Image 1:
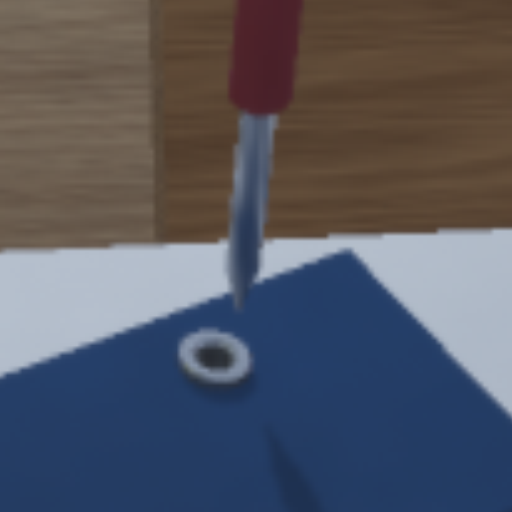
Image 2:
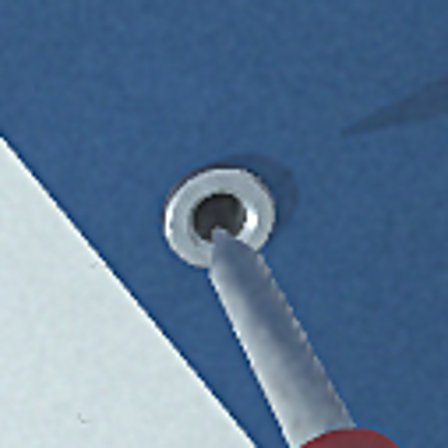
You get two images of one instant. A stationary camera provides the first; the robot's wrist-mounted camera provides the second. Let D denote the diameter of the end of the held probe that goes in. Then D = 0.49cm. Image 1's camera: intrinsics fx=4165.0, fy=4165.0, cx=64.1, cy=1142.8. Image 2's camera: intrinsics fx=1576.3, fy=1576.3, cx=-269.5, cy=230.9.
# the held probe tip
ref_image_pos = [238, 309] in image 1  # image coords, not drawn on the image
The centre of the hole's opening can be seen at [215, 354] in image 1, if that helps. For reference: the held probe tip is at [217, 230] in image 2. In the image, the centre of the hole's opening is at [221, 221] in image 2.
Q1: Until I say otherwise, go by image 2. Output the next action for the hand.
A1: Tilt the held probe's tail end 5 degrees up in the image, pivoting on its leading end. Shift the held probe 2 mm right and 2 mm down in the image. Then slide it straight in.
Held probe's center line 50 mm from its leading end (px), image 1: [267, 22]
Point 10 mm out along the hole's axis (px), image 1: [226, 302]
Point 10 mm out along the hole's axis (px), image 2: [249, 263]
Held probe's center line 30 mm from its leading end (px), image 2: [310, 413]
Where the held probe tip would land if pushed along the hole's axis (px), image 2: [199, 202]
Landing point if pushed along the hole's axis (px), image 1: [230, 345]
